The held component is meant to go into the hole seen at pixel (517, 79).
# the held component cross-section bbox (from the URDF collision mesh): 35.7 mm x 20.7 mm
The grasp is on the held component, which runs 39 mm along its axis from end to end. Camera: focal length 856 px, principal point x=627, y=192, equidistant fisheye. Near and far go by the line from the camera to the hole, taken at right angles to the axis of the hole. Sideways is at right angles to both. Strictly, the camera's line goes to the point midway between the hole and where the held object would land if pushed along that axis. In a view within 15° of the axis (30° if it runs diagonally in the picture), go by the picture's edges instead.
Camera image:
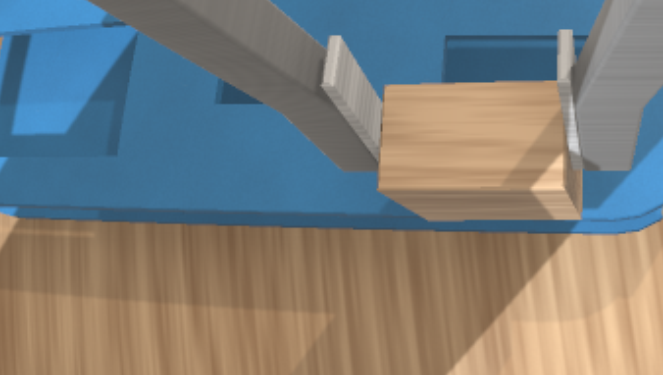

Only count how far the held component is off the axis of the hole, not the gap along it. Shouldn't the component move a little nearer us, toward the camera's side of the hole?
No
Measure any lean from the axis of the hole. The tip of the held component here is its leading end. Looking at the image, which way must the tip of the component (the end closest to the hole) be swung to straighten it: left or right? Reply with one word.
left
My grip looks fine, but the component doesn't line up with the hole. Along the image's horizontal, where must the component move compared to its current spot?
To the right of it.
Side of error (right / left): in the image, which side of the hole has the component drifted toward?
Left
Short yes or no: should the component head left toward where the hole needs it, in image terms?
No
